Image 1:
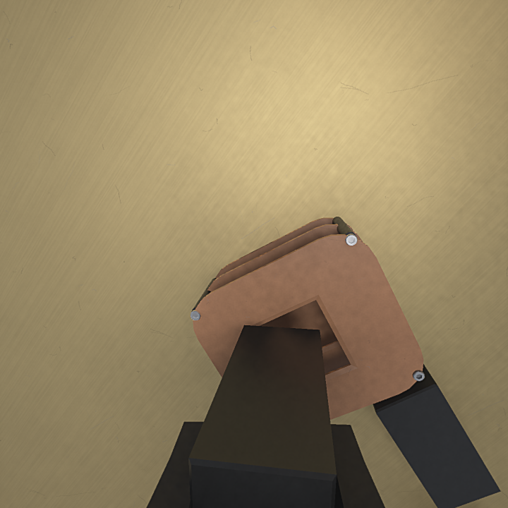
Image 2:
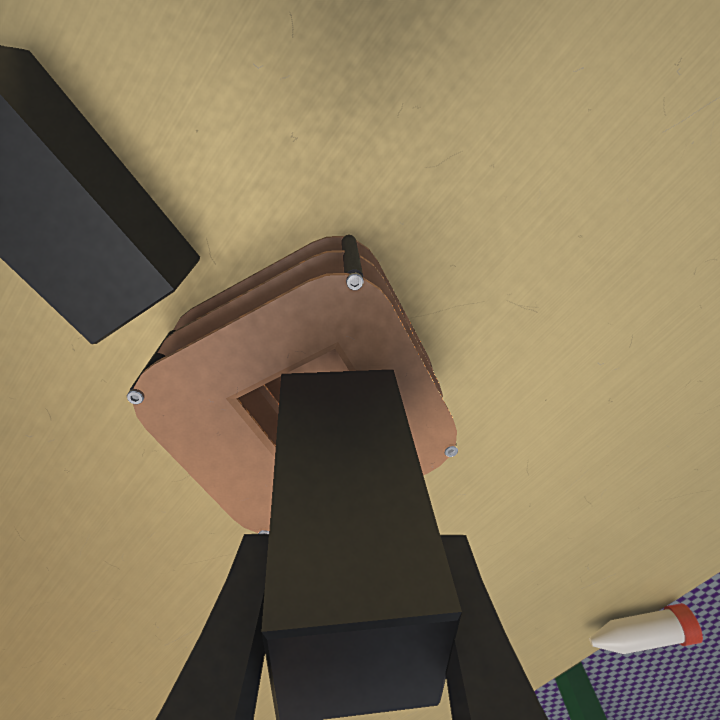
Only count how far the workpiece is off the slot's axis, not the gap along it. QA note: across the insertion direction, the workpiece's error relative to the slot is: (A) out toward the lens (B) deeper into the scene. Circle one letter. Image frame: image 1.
B
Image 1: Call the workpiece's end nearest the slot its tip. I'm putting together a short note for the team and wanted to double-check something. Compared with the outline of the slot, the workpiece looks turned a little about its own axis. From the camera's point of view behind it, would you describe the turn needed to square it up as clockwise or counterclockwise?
Counterclockwise
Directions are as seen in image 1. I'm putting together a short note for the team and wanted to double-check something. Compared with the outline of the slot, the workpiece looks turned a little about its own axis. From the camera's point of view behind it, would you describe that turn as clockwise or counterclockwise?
Clockwise
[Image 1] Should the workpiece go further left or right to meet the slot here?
right
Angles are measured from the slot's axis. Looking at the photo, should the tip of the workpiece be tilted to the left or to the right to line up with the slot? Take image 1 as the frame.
To the left.
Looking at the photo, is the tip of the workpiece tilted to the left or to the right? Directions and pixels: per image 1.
To the right.
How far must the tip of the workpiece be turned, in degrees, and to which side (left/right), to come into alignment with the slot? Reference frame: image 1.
2.2 degrees, left
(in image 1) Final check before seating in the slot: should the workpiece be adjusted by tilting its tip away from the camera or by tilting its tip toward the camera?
It should be adjusted by tilting its tip 3.9° toward the camera.
